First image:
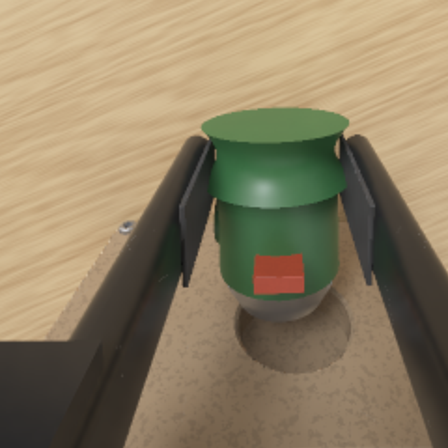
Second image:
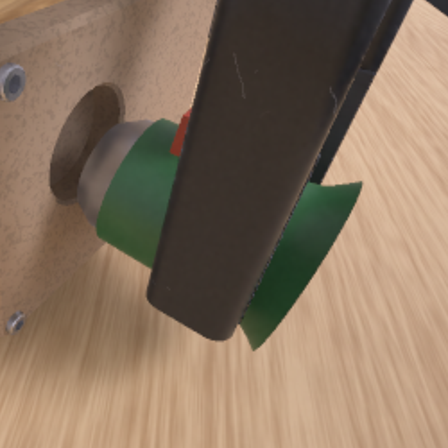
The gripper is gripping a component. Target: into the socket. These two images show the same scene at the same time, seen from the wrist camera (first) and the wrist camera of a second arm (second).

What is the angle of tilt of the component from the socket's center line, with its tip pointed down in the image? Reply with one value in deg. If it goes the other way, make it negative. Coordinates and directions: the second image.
-4
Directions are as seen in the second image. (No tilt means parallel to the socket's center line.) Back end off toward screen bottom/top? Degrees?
Toward screen bottom, 4°
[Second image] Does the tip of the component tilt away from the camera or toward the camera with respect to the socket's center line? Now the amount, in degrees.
toward, 5°
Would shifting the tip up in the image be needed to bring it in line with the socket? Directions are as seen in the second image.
yes
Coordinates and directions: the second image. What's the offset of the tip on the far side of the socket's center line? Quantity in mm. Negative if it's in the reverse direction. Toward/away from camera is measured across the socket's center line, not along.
6.7
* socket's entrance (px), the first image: (294, 317)
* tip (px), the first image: (280, 292)
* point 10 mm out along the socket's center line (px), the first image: (294, 284)
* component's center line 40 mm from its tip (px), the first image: (276, 153)
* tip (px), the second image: (103, 165)
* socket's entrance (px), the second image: (89, 146)
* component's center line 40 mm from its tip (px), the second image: (260, 246)
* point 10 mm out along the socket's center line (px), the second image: (125, 161)
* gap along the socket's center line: 2.4 mm
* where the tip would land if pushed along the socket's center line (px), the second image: (95, 161)
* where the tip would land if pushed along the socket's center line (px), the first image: (280, 299)
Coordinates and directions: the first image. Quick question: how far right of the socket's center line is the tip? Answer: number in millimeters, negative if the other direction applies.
-3.8
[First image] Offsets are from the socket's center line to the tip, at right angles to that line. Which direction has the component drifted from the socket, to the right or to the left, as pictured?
It has drifted to the left.
